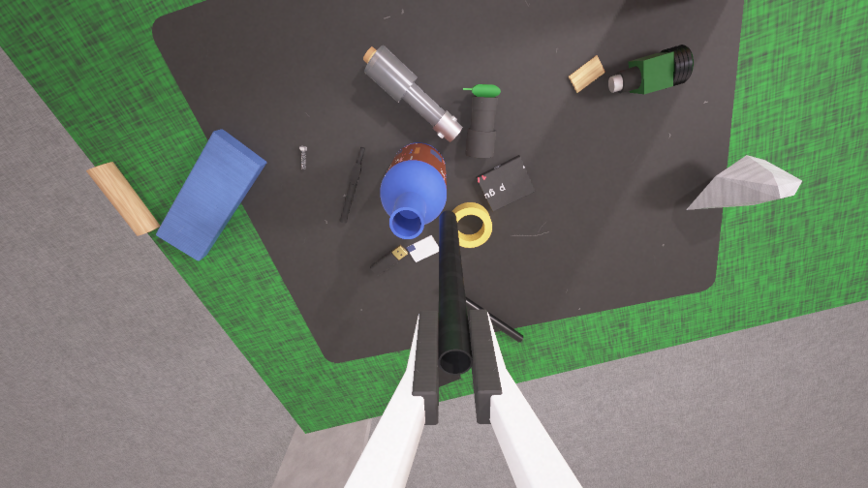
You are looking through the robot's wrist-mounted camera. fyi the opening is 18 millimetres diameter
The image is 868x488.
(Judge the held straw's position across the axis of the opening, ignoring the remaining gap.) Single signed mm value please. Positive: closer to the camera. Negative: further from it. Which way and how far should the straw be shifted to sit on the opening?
-9.0
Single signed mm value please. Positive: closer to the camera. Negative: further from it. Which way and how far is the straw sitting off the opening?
9.0
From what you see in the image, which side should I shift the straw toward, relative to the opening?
The left
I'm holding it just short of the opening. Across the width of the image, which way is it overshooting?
To the right.
